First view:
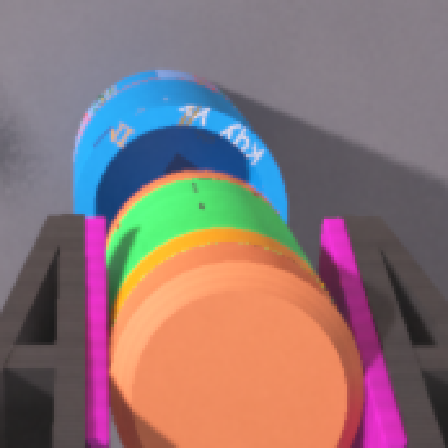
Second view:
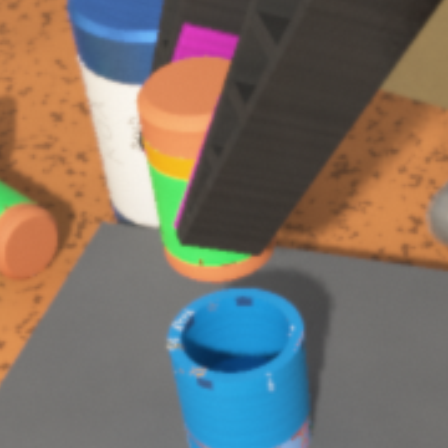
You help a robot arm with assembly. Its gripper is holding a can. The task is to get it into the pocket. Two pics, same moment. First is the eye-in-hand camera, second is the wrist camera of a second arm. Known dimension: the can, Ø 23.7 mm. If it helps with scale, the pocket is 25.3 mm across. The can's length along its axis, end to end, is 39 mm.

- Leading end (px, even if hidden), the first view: (197, 260)
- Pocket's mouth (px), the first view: (180, 211)
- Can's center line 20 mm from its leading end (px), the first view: (215, 319)
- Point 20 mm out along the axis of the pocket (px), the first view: (194, 254)
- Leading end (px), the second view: (221, 251)
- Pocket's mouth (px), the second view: (235, 333)
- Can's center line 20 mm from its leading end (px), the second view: (209, 172)
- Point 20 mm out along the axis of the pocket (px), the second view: (225, 265)
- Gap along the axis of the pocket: 24.0 mm
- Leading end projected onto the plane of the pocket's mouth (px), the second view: (233, 334)
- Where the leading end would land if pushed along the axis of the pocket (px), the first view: (180, 208)
